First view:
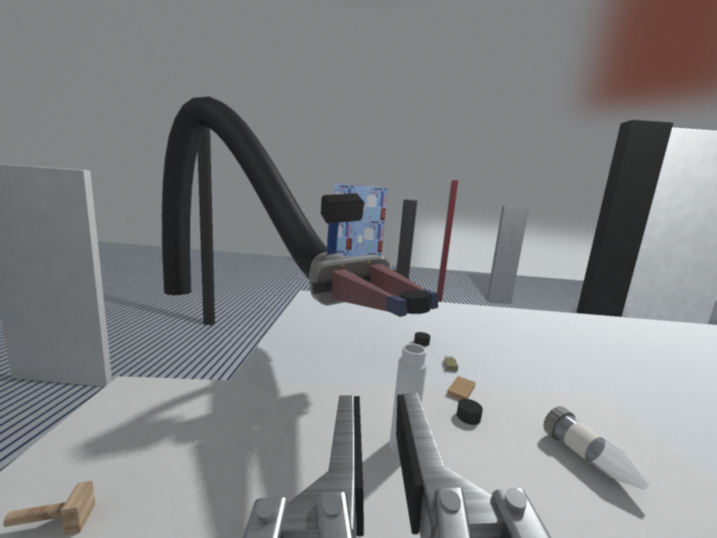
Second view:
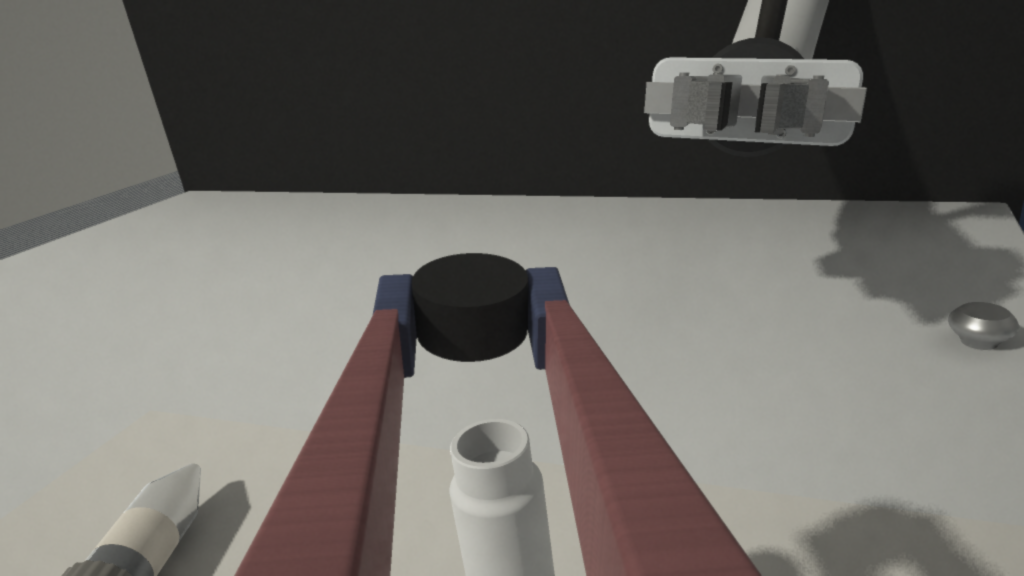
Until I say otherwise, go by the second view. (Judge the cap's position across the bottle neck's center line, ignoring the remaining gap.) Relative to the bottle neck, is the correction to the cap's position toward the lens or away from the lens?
Away from the lens

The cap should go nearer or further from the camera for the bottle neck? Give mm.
Further, 4.5 mm.

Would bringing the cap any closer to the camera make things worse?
Yes

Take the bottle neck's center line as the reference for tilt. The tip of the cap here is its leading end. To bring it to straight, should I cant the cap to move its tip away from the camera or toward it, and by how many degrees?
Tip toward the camera, 5°

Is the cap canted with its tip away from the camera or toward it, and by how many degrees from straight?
Tip away from the camera, 5°

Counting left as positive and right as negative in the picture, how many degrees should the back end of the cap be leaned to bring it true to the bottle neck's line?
5°

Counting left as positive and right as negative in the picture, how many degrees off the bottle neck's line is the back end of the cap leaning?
-5°

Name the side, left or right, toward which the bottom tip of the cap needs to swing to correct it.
right
